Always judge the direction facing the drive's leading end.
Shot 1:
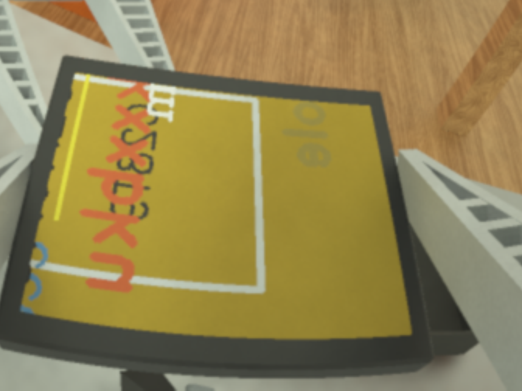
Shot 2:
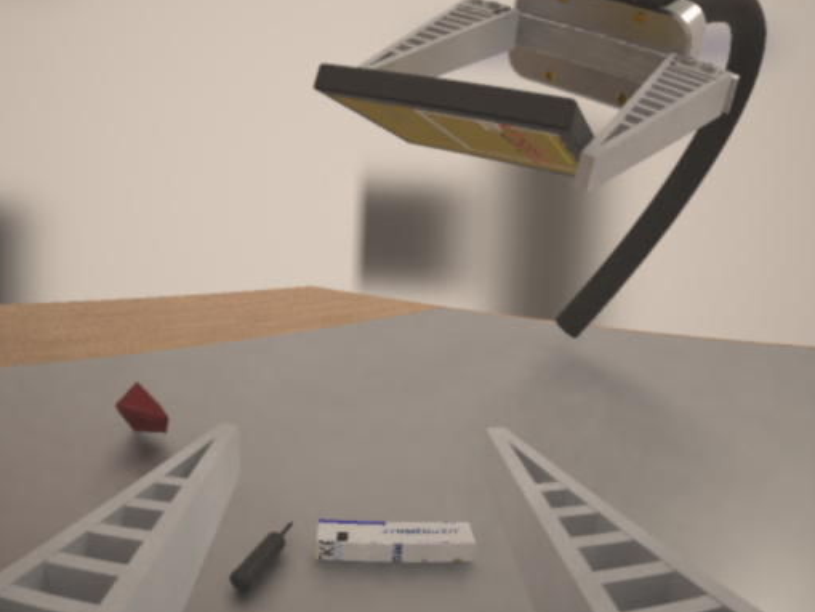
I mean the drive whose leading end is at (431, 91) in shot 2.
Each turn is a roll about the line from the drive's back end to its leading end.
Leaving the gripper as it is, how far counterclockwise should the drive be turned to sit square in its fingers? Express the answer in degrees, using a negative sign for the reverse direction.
-8.5
